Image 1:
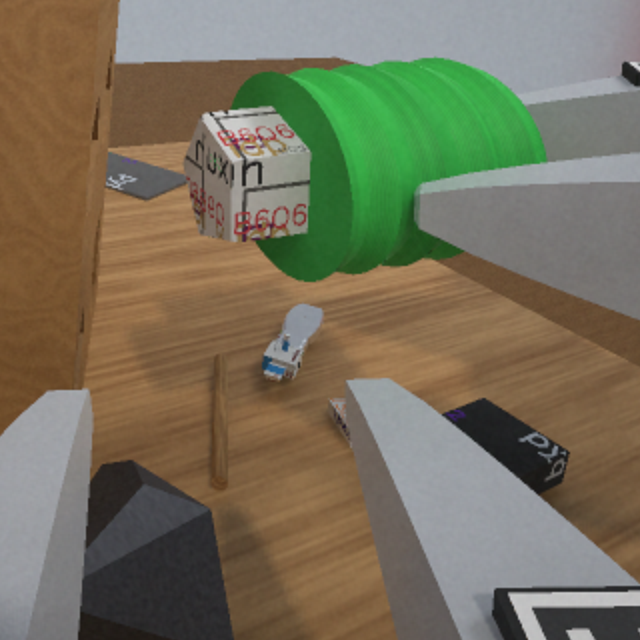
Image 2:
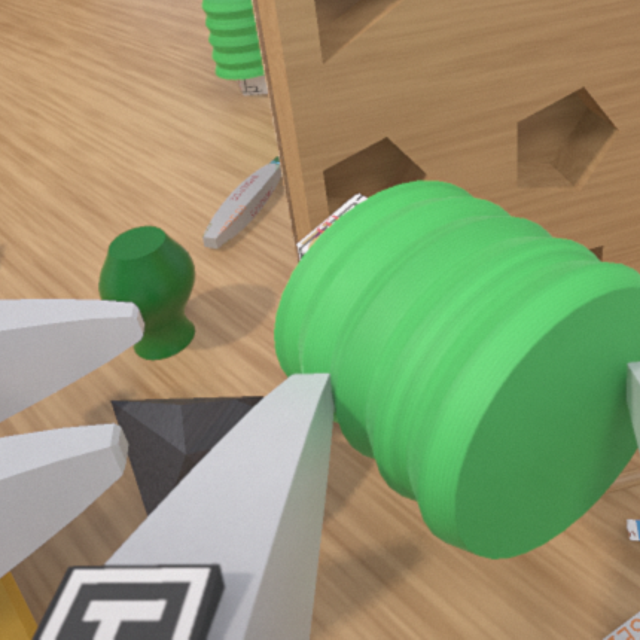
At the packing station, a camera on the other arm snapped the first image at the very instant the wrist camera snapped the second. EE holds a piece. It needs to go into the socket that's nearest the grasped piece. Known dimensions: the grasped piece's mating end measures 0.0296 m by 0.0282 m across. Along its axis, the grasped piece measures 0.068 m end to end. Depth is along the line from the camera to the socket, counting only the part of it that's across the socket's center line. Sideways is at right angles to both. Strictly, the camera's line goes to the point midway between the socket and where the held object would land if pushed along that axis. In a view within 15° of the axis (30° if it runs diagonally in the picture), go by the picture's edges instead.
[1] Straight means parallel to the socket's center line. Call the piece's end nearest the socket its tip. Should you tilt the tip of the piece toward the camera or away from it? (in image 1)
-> away
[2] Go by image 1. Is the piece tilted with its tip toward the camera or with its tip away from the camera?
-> It's tilted 17° with its tip toward the camera.
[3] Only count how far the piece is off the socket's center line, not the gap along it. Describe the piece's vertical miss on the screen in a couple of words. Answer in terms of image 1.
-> Too far down
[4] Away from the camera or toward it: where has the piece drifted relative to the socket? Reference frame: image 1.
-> Toward it
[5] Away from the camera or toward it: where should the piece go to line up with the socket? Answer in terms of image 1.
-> Away from it
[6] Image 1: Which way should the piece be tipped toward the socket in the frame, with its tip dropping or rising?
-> rising
